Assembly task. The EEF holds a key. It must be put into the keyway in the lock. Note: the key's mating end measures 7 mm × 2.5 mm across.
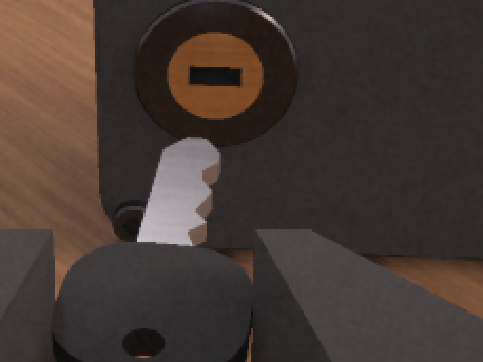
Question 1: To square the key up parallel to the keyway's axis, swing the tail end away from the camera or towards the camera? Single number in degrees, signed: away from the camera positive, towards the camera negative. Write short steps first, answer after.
Tip at [196, 146]
30 mm back along its center line: [155, 312]
If it were straight, that would be at [183, 299]
The difference has a component of 17.2 px away from the camera
At about 8.14 px/mm, that's 17.2 / 8.14 = 2.1 mm
Its tail end leans asin(2.1 / 30) = 4° that way, so its tip points towards the camera
=> -4
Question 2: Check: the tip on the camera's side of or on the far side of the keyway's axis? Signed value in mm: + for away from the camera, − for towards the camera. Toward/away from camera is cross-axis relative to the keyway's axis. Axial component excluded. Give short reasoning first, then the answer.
Tip at [196, 146], keyway at [215, 76]
Gap along the axis ≈ 21.7 mm
Pushed straight in, it lands at [203, 68]
Its miss has a component of 7.7 px towards the camera
Scale that way ≈ 6.69 px/mm
Offset = 7.7 / 6.69 = 1.2 mm
=> -1.2
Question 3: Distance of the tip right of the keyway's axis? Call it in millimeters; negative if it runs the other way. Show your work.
Tip at [196, 146], keyway at [215, 76]
Gap along the axis ≈ 21.7 mm
Pushed straight in, it lands at [203, 68]
Its miss has a component of 12.5 px left
Scale that way ≈ 7.39 px/mm
Offset = 12.5 / 7.39 = 1.7 mm
=> -1.7
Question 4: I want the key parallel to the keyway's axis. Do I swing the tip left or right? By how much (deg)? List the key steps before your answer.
Tip at [196, 146]
30 mm back along its center line: [155, 312]
If it were straight, that would be at [183, 299]
The difference has a component of 27.5 px left
At about 10.27 px/mm, that's 27.5 / 10.27 = 2.7 mm
Its tail end leans asin(2.7 / 30) = 5° that way, so its tip points right
=> 5 degrees left
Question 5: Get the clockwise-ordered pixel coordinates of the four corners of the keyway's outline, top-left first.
[188, 66], [242, 68], [241, 86], [188, 85]
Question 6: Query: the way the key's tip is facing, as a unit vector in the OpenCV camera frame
[0.17, -0.59, 0.79]
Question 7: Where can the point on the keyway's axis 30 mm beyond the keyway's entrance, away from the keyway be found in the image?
[207, 192]
